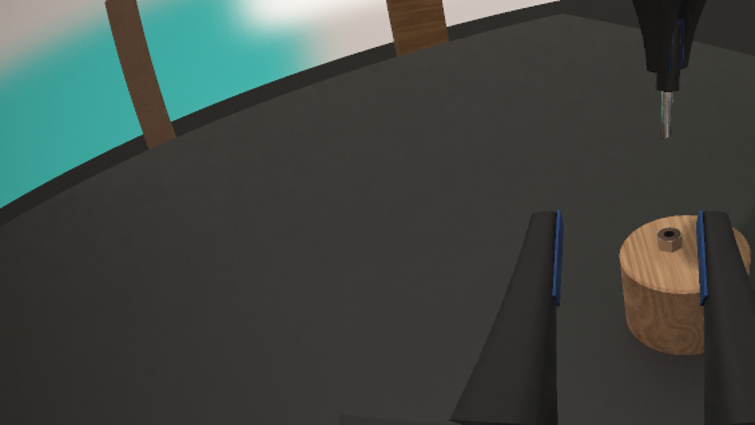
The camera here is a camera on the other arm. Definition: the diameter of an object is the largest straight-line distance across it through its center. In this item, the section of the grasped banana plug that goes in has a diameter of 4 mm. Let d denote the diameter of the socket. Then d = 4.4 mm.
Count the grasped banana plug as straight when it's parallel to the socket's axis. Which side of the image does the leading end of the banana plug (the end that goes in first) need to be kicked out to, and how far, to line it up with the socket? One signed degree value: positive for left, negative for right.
-5°

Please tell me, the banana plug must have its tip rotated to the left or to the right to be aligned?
To the right.

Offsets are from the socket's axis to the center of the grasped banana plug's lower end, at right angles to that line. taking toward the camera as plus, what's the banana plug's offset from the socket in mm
-2.5 mm

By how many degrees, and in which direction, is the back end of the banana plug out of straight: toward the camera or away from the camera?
9°, away from the camera
